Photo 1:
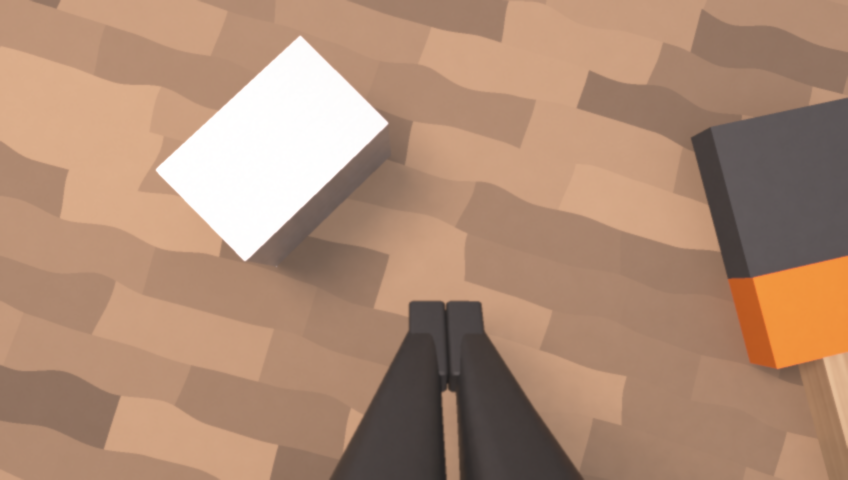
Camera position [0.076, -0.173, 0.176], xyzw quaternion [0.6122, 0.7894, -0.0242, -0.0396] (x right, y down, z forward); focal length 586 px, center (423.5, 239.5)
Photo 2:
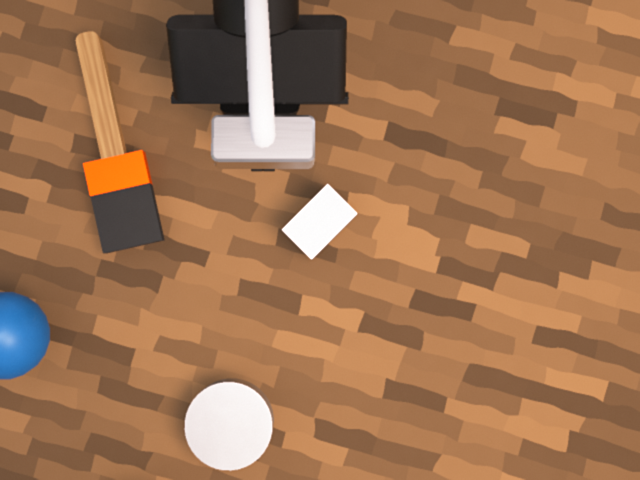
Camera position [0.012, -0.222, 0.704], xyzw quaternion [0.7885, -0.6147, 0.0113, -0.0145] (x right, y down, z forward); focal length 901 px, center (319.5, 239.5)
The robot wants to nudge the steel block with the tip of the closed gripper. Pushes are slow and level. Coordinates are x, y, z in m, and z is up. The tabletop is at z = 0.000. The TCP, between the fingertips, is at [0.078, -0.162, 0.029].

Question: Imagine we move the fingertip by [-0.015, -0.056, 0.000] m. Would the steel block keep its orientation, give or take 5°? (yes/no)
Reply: no

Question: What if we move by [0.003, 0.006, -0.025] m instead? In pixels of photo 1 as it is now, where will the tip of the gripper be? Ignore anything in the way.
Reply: [456, 323]

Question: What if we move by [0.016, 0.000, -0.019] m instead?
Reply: [425, 365]

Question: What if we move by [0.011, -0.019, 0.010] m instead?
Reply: [355, 337]

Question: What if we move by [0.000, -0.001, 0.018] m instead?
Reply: [447, 312]
